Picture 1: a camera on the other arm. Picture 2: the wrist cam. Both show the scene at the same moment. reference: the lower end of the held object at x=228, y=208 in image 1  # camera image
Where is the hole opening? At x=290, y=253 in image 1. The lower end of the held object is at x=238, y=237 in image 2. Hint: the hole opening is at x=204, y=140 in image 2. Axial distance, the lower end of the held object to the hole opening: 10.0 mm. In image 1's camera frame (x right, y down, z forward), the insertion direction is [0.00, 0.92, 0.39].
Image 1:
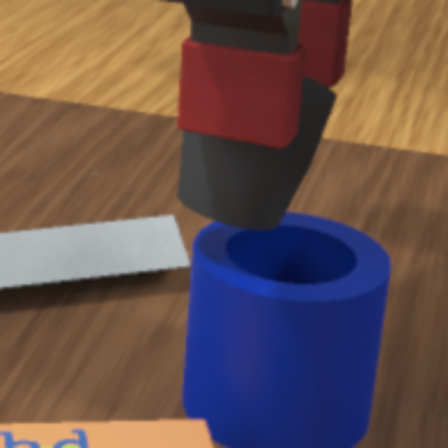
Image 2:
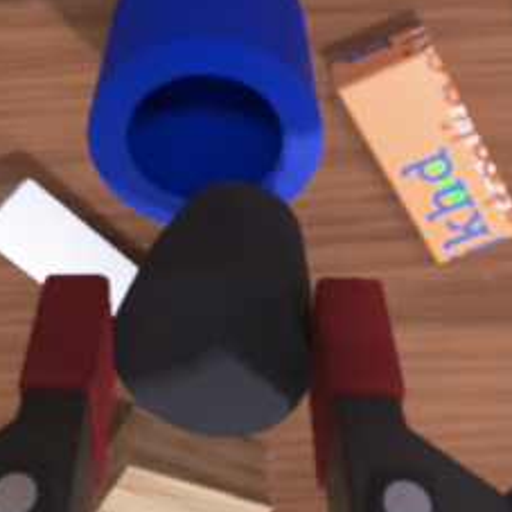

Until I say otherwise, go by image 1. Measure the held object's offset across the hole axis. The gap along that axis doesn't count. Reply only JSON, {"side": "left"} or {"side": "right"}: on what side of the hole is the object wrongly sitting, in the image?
{"side": "left"}
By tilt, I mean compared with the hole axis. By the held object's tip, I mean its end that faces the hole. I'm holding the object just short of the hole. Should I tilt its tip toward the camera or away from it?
Away from the camera.
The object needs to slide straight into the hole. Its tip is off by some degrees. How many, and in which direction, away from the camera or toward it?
7 degrees, toward the camera.
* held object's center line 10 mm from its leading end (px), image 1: x=241, y=162
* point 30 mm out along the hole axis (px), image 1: x=304, y=116
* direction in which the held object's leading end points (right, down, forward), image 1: [-0.21, 0.93, 0.31]
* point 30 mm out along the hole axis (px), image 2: x=200, y=274
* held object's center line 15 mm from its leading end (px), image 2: x=223, y=295
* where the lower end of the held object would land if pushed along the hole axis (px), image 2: x=237, y=196
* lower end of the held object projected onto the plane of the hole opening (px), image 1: x=224, y=252
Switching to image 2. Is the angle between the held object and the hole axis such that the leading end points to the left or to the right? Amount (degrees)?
10 degrees right
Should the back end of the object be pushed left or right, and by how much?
Right, 10°
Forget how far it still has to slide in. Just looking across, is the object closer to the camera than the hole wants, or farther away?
farther away
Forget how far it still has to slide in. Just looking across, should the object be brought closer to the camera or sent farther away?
closer
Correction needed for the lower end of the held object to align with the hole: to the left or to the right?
left
